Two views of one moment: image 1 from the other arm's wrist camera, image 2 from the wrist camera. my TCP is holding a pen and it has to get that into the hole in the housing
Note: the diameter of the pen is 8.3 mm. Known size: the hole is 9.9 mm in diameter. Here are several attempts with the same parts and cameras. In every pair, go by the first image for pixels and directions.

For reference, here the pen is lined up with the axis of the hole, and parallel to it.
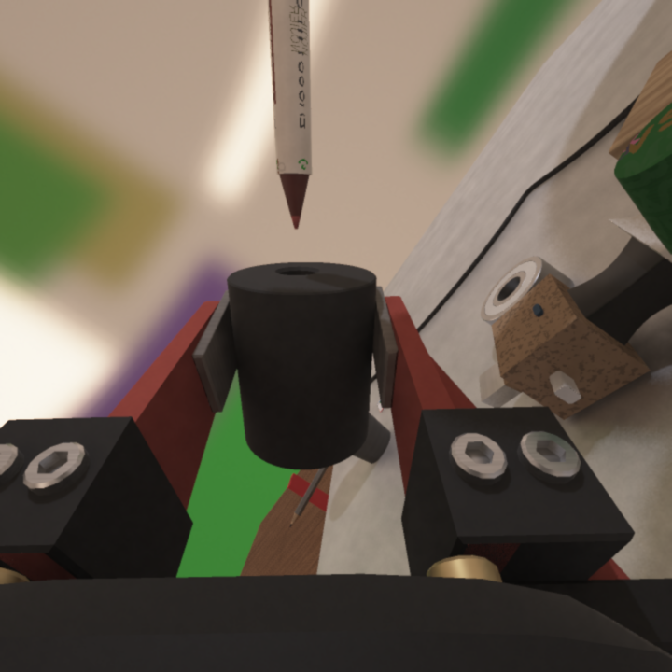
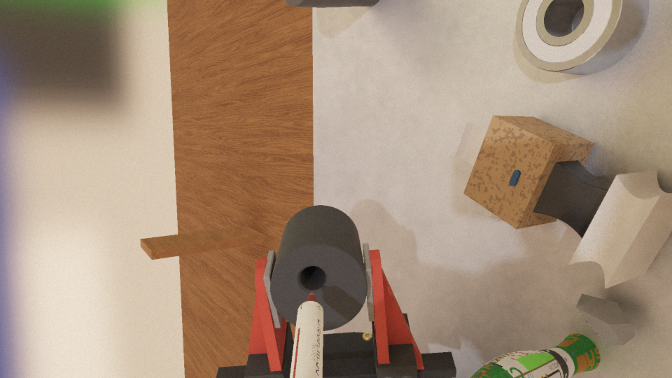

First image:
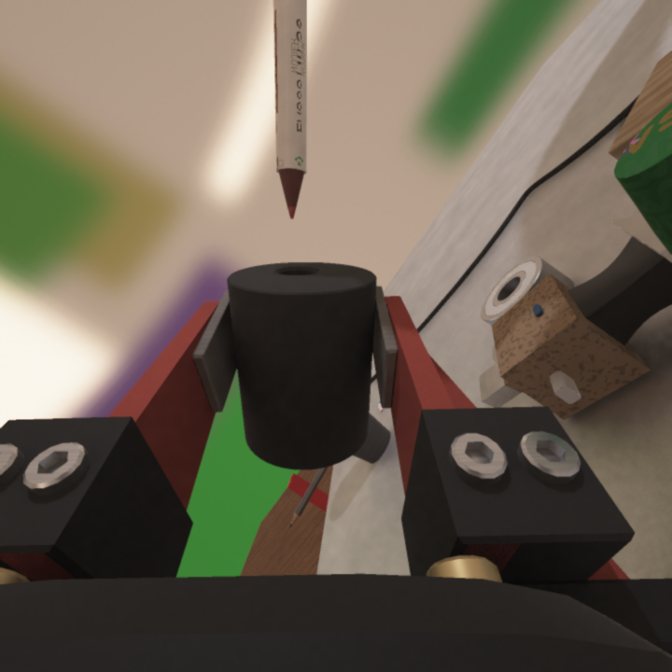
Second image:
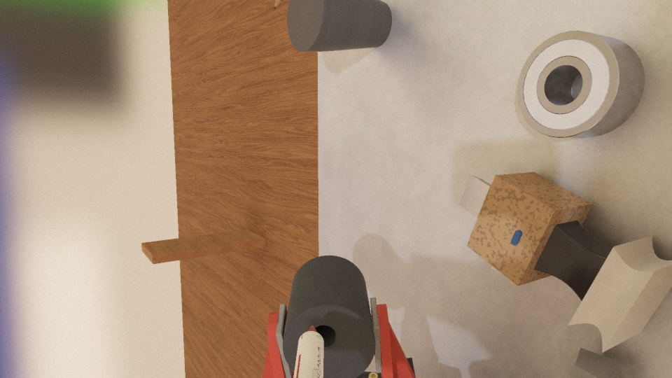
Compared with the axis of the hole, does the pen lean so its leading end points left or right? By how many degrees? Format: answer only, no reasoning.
left, 2°
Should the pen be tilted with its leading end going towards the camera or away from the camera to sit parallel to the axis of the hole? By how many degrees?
away, 8°
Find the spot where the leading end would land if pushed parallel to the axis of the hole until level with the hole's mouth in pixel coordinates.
(293, 262)
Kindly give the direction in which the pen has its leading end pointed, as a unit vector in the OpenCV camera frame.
[-0.02, 0.97, 0.24]

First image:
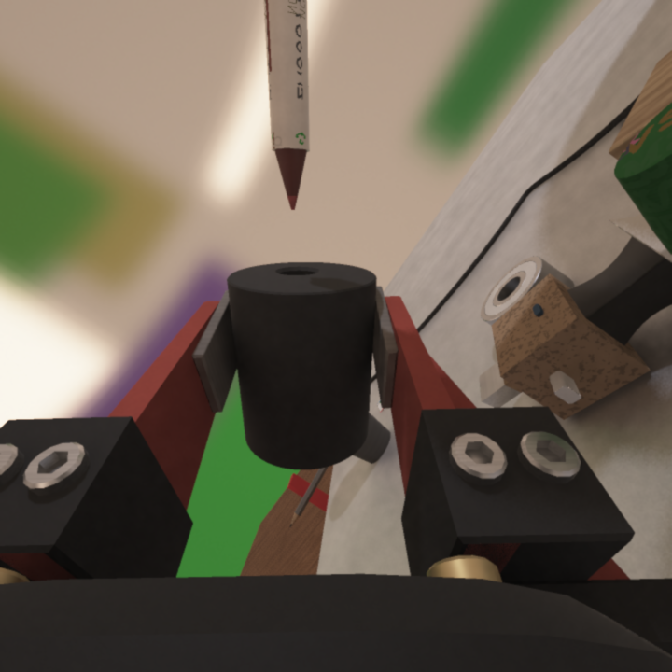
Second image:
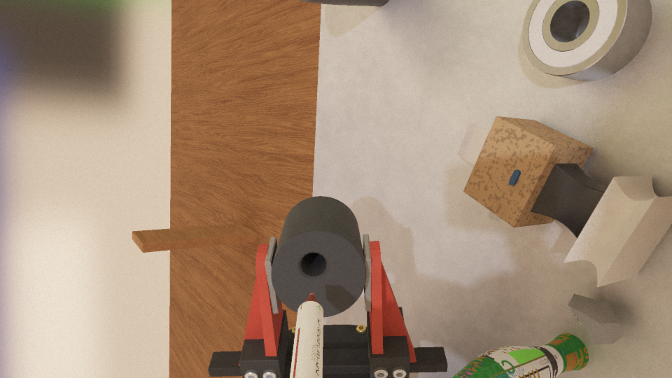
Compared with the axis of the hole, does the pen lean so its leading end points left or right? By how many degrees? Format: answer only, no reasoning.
0°
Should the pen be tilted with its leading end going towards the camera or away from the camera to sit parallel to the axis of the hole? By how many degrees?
0°
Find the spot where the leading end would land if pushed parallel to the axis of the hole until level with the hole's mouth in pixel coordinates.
(295, 273)
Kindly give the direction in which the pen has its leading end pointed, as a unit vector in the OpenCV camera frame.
[-0.01, 0.92, 0.39]

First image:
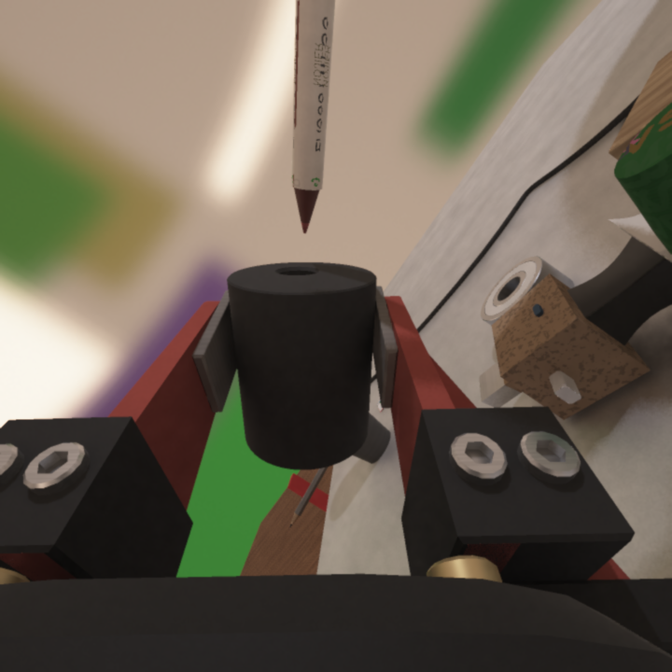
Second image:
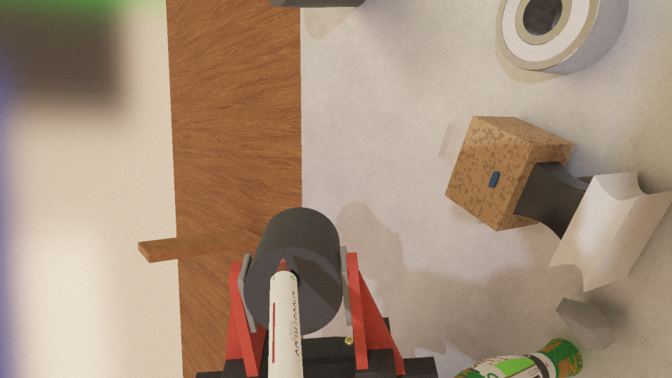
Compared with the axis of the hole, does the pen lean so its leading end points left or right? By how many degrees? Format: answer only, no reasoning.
left, 4°
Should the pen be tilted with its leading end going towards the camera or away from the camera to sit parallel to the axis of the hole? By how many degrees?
towards, 11°
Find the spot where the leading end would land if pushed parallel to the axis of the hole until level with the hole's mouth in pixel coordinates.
(305, 262)
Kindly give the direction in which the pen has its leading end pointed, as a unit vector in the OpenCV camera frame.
[-0.09, 0.84, 0.54]

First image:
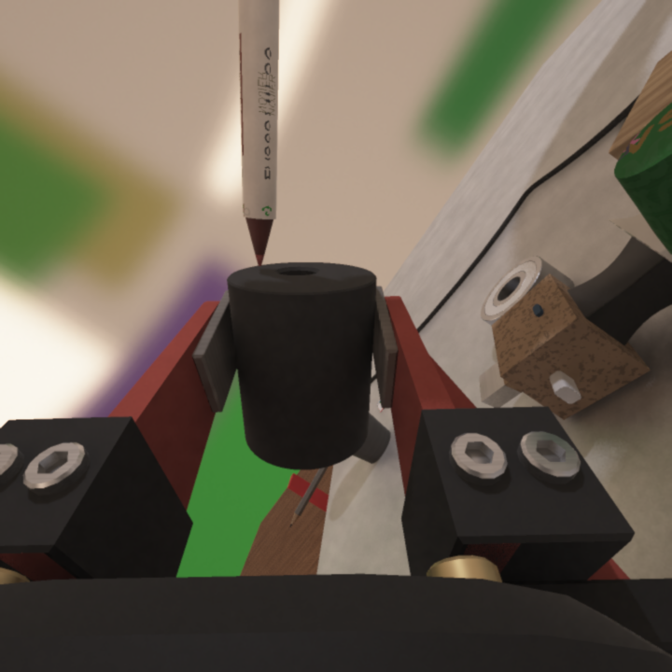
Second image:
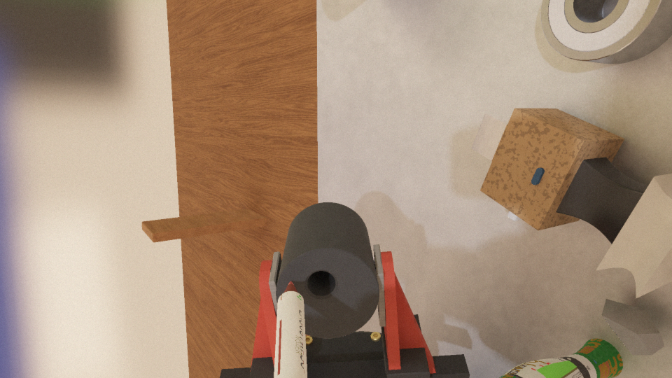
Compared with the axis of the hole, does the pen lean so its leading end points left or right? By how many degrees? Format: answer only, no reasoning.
left, 4°
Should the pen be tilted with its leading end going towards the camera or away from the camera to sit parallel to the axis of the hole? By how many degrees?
towards, 2°
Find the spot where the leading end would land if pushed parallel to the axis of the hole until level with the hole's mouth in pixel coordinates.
(260, 268)
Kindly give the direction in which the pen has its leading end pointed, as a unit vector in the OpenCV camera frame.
[-0.08, 0.91, 0.40]
